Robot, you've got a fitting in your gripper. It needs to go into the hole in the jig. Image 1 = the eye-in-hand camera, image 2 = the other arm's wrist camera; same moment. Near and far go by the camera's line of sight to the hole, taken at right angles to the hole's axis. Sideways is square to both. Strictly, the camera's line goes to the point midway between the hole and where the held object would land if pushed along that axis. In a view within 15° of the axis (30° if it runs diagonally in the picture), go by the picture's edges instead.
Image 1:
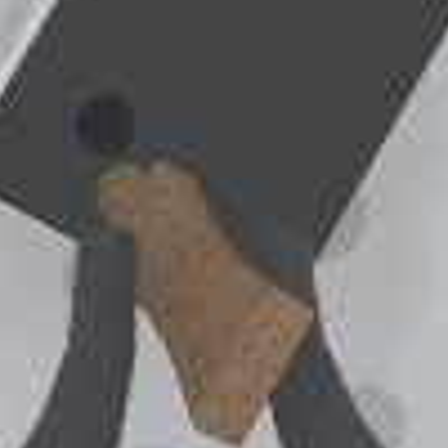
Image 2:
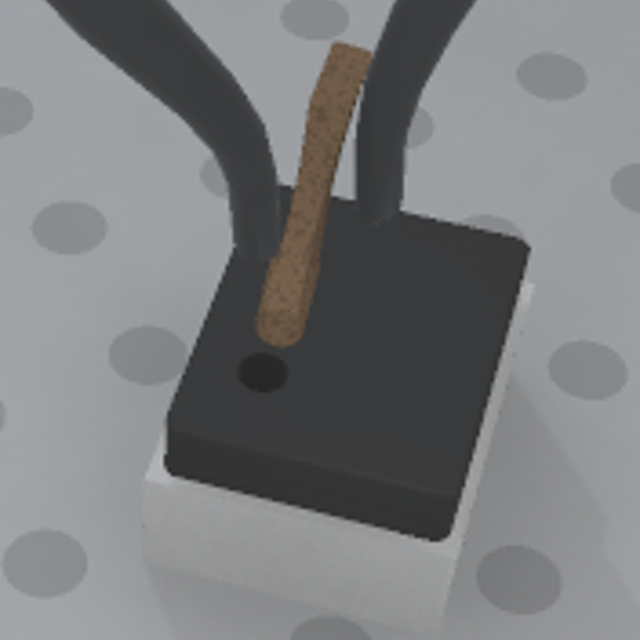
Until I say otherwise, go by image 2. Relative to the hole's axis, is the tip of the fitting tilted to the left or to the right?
Left
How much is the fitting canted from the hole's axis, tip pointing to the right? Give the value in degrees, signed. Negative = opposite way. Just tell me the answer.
-5
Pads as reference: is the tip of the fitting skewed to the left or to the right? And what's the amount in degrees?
16° left
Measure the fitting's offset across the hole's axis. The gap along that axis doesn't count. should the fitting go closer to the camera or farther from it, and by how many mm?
farther from the camera, 4 mm
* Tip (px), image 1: (124, 192)
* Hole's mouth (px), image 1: (106, 126)
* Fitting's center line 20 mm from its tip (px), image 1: (171, 256)
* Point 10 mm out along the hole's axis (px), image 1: (118, 147)
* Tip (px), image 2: (278, 329)
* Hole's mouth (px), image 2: (263, 372)
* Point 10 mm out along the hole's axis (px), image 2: (267, 327)
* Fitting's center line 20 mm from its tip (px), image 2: (303, 228)
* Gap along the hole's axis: 14 mm
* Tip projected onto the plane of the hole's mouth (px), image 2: (271, 393)
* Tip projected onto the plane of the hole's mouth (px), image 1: (107, 159)
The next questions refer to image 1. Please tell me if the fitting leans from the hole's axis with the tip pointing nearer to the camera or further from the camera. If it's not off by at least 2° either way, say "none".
Nearer
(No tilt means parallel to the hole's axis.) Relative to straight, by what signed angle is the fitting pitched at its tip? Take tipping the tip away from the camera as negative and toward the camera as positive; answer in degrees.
+4°
